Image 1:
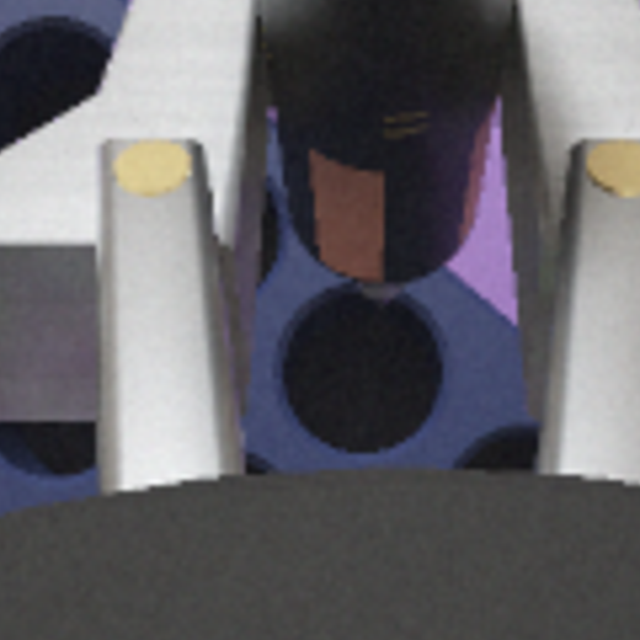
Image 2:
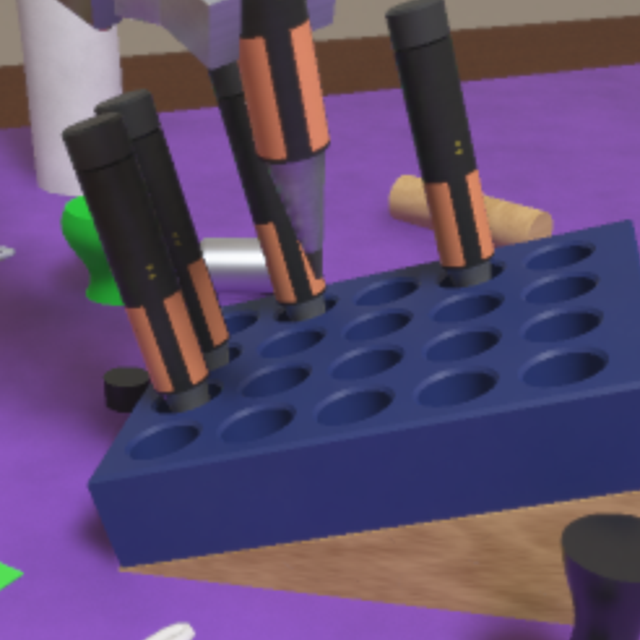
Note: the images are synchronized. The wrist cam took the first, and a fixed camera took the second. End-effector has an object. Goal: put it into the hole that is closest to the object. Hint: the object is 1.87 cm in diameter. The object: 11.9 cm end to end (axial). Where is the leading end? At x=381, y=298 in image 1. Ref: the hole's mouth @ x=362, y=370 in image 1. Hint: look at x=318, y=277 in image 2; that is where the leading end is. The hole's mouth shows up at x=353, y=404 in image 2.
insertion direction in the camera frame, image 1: [-0.01, 0.27, 0.96]
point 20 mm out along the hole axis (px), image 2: x=335, y=341
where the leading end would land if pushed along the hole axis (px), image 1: x=378, y=335
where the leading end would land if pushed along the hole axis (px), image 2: x=355, y=411
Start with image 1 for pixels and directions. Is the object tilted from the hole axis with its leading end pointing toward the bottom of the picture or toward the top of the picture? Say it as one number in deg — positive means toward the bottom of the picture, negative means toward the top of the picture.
+9
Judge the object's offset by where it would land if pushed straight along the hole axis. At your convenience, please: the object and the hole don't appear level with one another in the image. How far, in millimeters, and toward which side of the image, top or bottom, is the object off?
Toward the top, 4.9 mm
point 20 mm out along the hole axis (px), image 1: x=362, y=357
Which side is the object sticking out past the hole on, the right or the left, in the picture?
right
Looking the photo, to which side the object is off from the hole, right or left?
Right
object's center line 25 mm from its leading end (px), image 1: x=382, y=228
